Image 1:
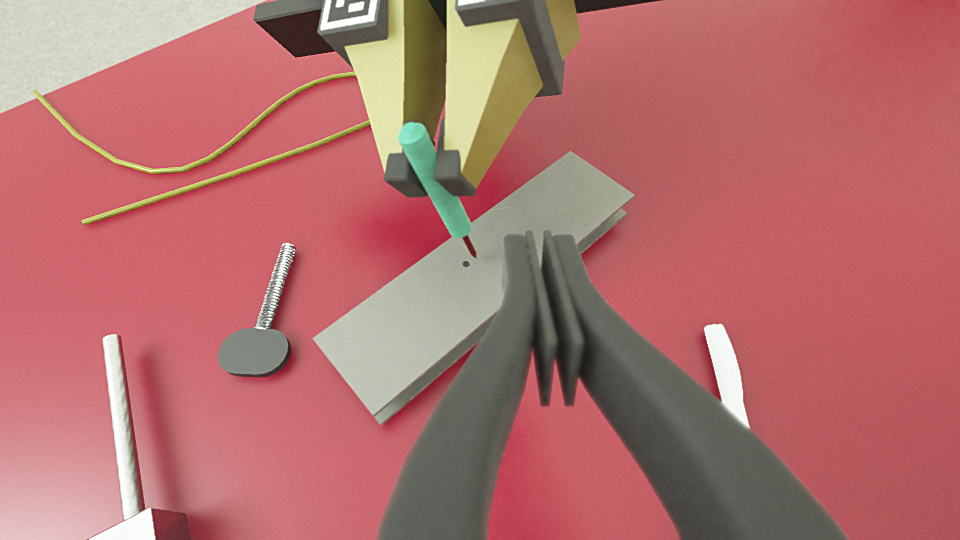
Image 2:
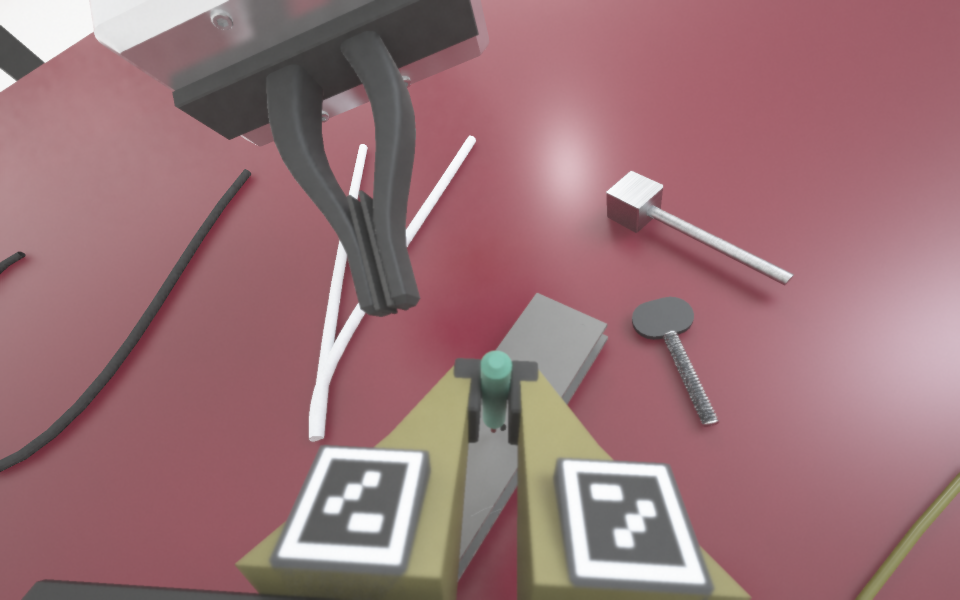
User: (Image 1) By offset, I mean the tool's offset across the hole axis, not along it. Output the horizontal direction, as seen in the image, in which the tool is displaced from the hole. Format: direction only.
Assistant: right
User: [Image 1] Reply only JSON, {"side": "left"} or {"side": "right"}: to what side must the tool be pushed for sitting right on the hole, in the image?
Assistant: {"side": "left"}
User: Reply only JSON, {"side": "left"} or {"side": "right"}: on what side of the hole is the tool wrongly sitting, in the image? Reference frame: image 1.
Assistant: {"side": "right"}
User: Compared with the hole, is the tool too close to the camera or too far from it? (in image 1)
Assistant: Too far
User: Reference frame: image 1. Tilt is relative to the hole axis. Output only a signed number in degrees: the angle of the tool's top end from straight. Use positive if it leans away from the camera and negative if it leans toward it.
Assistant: 2
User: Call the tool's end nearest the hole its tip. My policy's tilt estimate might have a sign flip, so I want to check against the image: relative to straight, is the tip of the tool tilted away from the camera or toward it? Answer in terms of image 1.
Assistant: The tip is tilted toward the camera.
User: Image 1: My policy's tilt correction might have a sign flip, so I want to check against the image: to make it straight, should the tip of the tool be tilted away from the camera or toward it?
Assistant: The tip should be tilted away from the camera.
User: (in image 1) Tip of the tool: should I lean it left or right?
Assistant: Left.
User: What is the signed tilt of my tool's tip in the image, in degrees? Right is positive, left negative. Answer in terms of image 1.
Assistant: 16°
